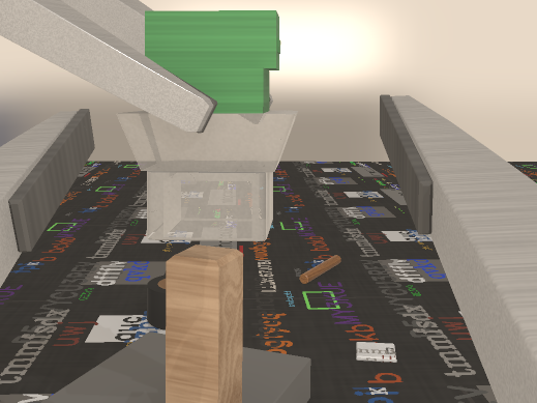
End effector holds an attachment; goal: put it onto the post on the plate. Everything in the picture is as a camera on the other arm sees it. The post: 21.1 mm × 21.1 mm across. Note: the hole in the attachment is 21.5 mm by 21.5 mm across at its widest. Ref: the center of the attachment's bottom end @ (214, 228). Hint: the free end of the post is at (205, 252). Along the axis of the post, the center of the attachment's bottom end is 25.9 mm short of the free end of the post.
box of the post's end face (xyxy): [173, 244, 236, 260]
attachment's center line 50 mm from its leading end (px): (214, 33)
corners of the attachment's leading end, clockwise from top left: (144, 240), (170, 217), (273, 219), (265, 242)
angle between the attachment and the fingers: 61°
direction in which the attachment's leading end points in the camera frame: [0.00, 1.00, 0.00]
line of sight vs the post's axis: 75°
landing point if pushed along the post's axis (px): (213, 329)
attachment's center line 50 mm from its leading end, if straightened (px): (215, 33)

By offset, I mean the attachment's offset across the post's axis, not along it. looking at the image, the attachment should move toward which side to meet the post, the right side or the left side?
the left side

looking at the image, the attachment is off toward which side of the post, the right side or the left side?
the right side

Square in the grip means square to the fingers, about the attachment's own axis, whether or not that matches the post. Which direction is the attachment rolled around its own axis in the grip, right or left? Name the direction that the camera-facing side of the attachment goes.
right

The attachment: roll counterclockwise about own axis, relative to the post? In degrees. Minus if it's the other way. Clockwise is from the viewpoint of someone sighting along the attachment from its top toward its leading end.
18

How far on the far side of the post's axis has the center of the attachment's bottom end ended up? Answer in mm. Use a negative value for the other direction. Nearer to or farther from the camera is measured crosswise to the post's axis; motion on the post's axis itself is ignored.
-76.8

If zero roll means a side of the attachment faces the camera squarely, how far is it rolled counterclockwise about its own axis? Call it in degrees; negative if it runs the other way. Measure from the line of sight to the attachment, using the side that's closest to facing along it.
-8

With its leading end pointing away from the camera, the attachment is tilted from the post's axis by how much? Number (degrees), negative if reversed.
-1
